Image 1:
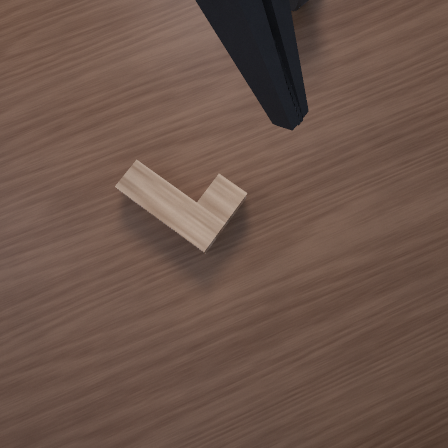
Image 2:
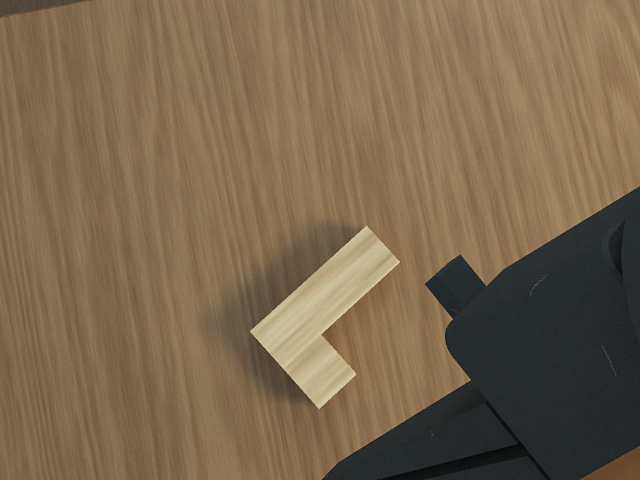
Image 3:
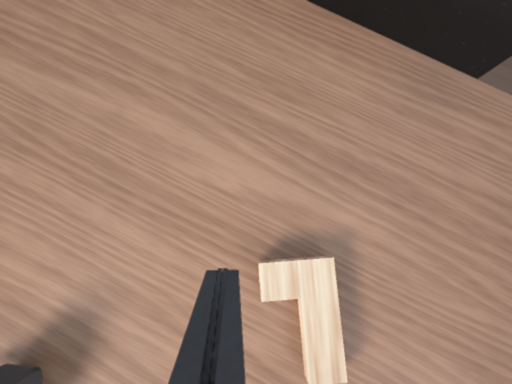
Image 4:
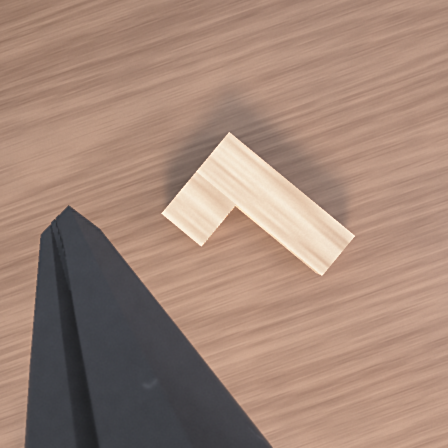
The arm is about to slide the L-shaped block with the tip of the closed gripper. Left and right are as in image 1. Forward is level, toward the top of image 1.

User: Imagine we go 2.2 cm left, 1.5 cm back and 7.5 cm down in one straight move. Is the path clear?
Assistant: Yes.
